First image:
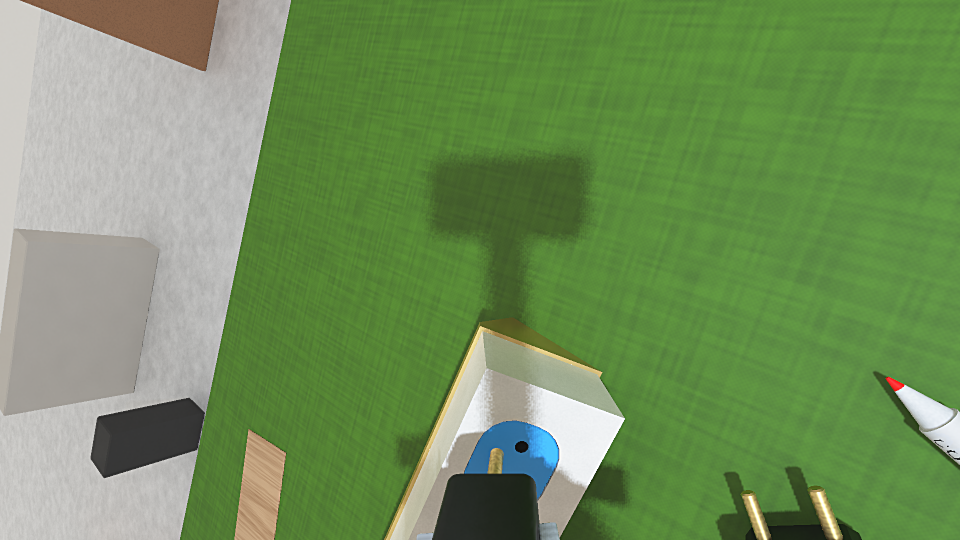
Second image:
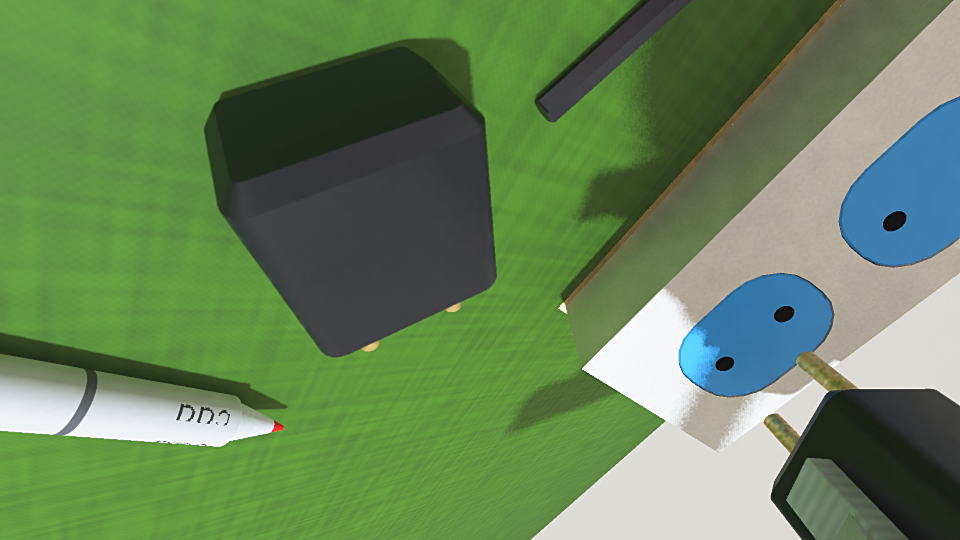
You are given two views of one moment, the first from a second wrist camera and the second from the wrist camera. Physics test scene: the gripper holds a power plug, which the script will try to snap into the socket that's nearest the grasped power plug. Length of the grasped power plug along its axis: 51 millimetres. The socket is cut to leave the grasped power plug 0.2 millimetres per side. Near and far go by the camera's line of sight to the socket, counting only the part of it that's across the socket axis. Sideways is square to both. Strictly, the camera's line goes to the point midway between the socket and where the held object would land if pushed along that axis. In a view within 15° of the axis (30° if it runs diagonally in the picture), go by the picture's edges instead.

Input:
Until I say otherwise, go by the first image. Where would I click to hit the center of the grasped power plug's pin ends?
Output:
[500, 478]

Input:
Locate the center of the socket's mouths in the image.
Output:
[510, 468]

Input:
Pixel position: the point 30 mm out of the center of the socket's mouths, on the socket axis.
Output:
[521, 539]

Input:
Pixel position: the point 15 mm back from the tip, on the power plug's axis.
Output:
[496, 513]

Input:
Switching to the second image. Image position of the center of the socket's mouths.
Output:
[753, 339]

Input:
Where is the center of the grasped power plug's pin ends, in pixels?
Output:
[786, 389]

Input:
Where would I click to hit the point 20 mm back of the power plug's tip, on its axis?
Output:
[860, 458]

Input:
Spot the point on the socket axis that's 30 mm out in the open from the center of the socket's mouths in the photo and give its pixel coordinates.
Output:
[834, 428]

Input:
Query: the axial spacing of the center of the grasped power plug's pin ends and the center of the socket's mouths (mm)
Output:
11 mm

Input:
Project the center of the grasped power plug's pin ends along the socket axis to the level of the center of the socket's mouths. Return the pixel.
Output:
[761, 360]

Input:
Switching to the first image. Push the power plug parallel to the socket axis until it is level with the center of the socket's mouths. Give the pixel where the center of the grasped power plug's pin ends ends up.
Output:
[497, 455]

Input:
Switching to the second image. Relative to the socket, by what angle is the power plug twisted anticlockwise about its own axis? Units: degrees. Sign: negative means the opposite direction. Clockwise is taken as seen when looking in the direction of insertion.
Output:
29

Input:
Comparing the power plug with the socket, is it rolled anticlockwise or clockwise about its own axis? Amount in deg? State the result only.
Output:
Anticlockwise, 29°

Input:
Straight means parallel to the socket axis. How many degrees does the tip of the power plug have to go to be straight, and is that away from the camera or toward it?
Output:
7°, away from the camera

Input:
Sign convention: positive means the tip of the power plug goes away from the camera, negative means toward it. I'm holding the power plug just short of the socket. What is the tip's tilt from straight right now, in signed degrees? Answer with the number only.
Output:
-7

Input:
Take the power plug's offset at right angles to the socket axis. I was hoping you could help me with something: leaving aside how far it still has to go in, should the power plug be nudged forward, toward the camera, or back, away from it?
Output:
forward

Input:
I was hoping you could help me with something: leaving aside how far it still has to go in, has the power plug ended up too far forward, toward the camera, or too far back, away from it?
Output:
back
